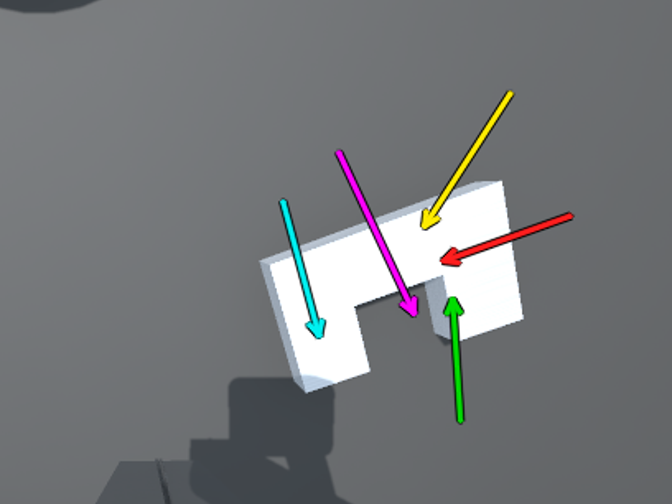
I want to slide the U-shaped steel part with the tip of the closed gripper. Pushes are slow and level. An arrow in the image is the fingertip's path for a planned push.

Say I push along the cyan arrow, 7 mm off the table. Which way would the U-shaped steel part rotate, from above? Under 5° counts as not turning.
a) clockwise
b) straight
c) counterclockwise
c
